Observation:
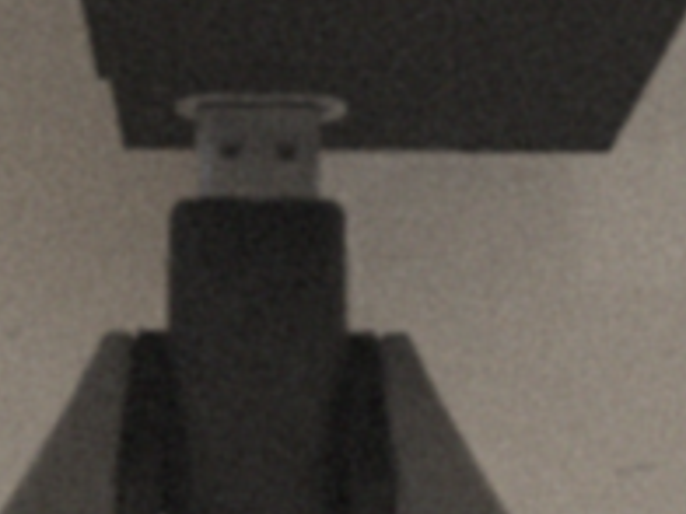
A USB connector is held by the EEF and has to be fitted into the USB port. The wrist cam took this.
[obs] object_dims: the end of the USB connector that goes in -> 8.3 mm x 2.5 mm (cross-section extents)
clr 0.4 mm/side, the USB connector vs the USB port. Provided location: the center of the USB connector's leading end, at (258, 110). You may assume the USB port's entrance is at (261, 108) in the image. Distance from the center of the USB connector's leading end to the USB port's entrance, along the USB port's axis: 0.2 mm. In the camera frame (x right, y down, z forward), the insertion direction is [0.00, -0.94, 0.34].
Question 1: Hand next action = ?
It's lined up and straight, so guide it straight in.

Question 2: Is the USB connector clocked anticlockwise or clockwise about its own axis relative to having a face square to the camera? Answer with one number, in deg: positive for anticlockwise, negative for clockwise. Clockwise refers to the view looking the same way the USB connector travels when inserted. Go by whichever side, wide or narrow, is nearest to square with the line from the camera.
0

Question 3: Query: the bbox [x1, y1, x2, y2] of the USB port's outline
[194, 100, 328, 116]

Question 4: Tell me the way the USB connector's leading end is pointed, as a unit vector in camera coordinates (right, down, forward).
[0.00, -0.94, 0.33]

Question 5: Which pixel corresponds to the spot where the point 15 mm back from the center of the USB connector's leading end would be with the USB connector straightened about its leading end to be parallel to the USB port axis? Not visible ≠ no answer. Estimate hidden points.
(256, 329)

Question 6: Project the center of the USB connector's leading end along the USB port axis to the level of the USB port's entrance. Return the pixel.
(258, 108)
